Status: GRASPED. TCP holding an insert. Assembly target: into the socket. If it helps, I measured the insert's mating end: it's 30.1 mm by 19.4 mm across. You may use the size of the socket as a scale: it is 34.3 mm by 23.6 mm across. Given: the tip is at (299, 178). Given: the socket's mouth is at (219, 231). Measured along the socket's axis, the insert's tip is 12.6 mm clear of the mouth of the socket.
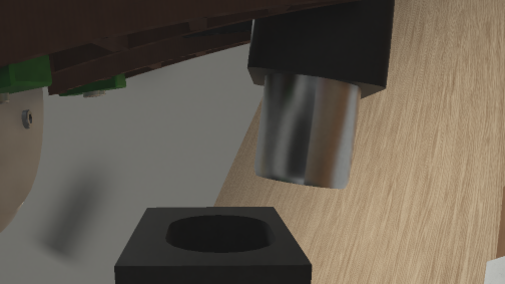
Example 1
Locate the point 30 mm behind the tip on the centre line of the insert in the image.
(317, 38)
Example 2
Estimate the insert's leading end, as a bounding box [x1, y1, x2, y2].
[255, 170, 345, 189]
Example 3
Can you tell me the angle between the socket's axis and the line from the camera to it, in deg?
76 degrees
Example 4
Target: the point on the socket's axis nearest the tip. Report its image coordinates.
(219, 175)
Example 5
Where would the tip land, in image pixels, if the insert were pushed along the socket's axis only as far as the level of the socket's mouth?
(297, 236)
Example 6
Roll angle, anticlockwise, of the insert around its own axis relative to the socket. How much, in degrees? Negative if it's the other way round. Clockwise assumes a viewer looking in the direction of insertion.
-8
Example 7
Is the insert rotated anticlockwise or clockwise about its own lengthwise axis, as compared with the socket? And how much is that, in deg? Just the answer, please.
clockwise, 8 degrees
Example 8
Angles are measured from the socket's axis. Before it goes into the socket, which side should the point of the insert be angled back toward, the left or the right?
It should be angled back toward the right.
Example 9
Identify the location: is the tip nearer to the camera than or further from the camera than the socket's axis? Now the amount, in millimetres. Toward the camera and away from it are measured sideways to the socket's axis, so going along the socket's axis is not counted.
nearer, 3.0 mm
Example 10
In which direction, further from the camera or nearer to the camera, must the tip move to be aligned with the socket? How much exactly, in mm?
further, 3.0 mm
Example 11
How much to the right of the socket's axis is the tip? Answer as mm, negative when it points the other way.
17.1
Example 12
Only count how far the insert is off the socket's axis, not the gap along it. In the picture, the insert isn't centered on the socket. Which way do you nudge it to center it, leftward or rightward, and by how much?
Leftward, 17.1 mm
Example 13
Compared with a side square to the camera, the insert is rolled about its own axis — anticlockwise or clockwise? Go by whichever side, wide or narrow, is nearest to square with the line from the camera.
anticlockwise
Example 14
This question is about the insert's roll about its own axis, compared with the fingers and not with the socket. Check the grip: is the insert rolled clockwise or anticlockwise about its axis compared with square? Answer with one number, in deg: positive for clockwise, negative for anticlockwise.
9
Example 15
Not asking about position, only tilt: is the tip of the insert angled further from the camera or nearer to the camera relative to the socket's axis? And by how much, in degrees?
nearer, 3 degrees
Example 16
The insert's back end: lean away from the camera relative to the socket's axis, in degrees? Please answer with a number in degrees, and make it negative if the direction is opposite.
3
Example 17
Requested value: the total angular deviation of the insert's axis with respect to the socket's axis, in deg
7 degrees
